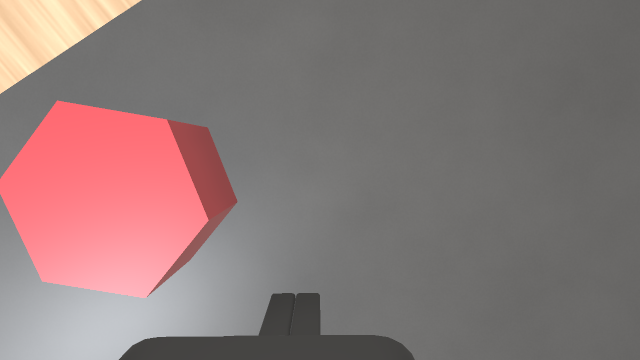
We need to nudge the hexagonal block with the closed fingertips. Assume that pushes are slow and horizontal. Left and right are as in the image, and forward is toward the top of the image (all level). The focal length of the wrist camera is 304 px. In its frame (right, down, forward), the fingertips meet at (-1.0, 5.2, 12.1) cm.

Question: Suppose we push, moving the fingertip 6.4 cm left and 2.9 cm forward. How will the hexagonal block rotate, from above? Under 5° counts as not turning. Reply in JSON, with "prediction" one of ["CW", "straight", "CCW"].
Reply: {"prediction": "CW"}
